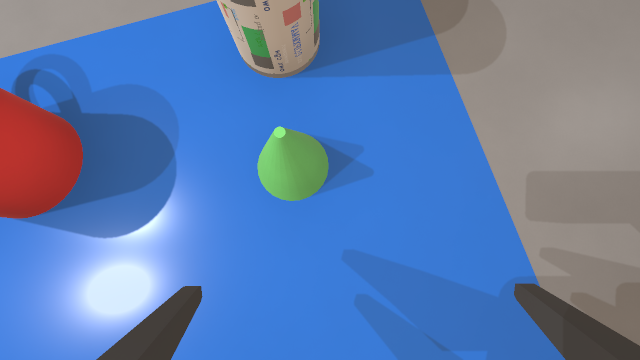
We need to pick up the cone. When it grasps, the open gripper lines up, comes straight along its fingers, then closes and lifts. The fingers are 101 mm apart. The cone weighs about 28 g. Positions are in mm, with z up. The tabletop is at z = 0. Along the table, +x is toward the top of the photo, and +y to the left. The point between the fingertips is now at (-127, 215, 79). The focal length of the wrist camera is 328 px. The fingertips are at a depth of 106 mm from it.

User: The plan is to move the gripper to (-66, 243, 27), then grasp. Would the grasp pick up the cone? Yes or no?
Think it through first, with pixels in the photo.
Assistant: Open fingertips: (192, 154) and (387, 152)
Their height above the table: 27 mm
Way in: clear.
The fingers overlap it by 20 mm from their tips.
Width at the pads: 24 mm
Once gripped, the pads press on it about 20° from head-on.
Weight: about 28 g
Center of mass: (290, 158)
The pads can hold that.
Answer: Yes
